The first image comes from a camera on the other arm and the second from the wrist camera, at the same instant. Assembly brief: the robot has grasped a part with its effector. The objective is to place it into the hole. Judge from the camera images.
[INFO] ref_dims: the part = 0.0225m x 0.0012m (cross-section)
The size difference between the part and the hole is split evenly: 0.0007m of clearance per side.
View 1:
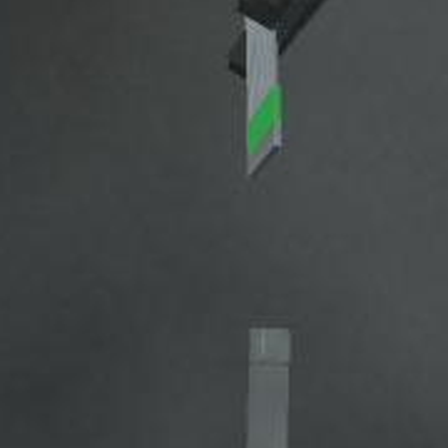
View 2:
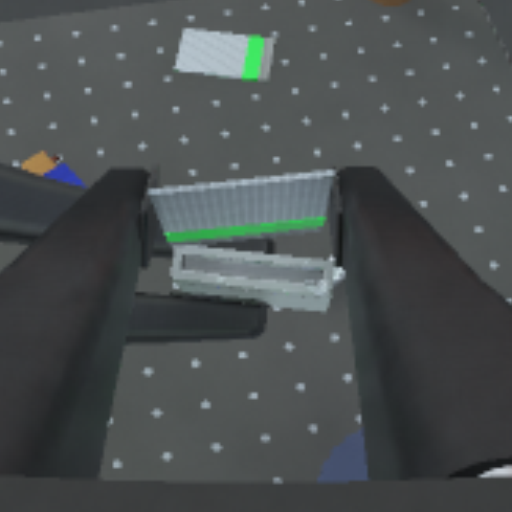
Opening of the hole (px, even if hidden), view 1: (271, 334)
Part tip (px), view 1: (263, 163)
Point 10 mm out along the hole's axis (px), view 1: (272, 274)
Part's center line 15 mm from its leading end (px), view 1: (261, 79)
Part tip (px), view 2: (245, 235)
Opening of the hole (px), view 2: (253, 270)
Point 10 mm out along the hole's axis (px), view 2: (251, 263)
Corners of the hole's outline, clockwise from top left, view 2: (184, 254), (324, 270), (322, 285), (182, 269)
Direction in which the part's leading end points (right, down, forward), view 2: [0.05, 0.39, 0.92]
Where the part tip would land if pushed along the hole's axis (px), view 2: (251, 257)
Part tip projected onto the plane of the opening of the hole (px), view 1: (258, 333)
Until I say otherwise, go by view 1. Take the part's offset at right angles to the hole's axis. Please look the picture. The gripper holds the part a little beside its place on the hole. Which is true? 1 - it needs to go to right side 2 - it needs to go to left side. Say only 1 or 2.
1
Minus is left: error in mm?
-2.1 mm
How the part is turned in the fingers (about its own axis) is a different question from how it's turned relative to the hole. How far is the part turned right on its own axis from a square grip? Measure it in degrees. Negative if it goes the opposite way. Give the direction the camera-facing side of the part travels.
6
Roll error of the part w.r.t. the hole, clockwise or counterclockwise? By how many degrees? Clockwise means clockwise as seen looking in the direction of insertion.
13° counterclockwise
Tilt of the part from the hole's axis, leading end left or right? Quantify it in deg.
3° right
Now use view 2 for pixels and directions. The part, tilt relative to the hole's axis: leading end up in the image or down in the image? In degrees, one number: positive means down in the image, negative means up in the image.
3
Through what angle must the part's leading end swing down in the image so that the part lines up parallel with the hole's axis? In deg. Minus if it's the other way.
-3
